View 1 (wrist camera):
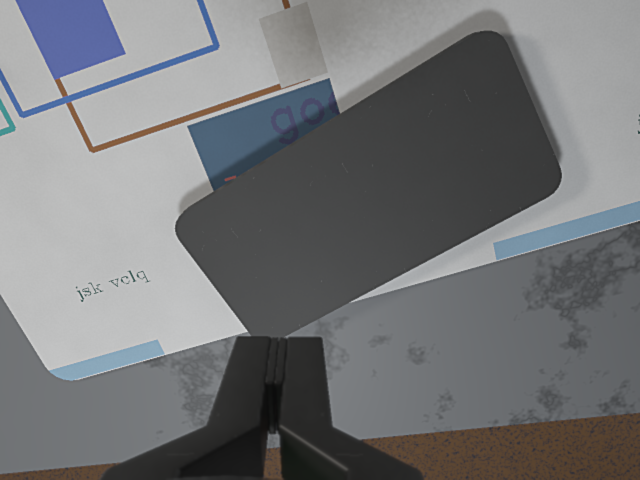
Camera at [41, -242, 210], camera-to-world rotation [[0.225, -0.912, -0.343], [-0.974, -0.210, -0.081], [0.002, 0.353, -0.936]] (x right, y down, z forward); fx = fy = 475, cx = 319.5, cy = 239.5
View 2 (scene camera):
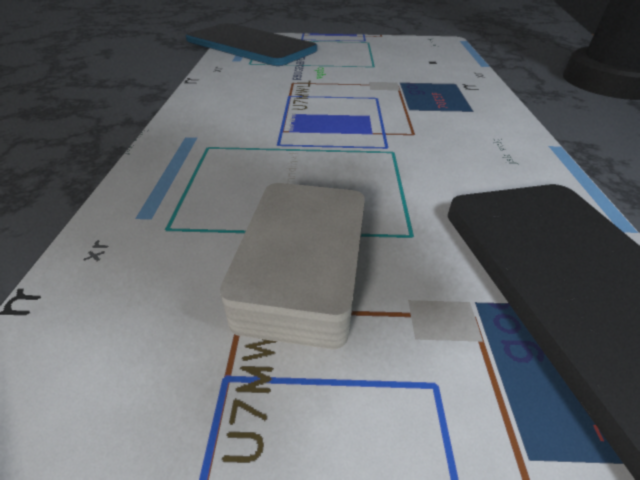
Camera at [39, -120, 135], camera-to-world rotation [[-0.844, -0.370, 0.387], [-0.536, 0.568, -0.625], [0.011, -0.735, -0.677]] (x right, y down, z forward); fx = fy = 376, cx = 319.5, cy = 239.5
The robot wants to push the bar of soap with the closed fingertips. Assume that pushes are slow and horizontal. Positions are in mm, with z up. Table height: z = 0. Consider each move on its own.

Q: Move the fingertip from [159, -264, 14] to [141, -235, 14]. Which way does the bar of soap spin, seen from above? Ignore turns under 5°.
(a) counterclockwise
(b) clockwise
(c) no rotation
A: a

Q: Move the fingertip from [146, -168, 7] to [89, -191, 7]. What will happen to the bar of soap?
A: It slides, and turns counterclockwise by about 45° (seen from above).

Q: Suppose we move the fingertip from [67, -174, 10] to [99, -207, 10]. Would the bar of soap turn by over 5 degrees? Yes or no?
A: No

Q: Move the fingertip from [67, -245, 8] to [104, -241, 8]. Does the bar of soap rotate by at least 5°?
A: Yes.

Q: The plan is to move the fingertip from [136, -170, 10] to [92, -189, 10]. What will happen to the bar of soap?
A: It slides, and turns counterclockwise by about 40° (seen from above).

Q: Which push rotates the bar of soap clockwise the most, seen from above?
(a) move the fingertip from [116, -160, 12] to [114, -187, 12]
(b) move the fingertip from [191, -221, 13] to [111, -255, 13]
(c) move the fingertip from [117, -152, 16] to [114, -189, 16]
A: (b)
